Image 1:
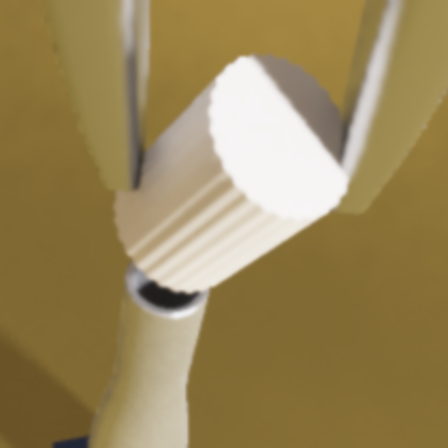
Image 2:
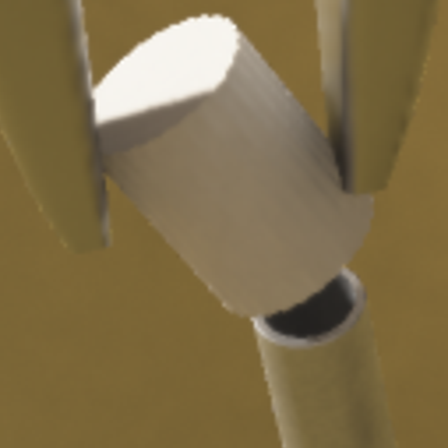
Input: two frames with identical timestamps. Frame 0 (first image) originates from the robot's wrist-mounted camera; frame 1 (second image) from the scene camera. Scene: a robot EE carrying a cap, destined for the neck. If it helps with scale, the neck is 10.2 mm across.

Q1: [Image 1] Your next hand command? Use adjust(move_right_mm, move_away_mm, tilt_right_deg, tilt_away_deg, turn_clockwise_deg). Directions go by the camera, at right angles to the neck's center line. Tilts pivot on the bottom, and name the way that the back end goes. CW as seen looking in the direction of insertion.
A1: adjust(0.0, -1.3, -23, 11, 0)
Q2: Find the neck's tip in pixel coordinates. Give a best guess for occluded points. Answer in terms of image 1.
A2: [167, 279]
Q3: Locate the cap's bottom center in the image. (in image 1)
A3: [177, 223]
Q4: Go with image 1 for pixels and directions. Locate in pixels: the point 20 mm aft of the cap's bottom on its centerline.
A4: [280, 139]
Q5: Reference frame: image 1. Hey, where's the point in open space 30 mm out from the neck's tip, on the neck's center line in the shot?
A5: [205, 74]
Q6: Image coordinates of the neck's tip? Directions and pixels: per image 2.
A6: [308, 302]
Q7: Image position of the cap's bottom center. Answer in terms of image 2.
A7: [297, 246]
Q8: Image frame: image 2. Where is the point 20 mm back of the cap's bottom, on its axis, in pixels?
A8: [162, 88]
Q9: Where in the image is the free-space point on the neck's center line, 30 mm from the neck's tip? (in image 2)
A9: [254, 52]
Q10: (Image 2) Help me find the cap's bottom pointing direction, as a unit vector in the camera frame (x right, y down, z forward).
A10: [0.47, 0.72, 0.52]
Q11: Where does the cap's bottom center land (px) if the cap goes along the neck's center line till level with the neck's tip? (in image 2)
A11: [311, 313]
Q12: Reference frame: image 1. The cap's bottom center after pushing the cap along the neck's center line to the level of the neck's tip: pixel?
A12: [169, 270]
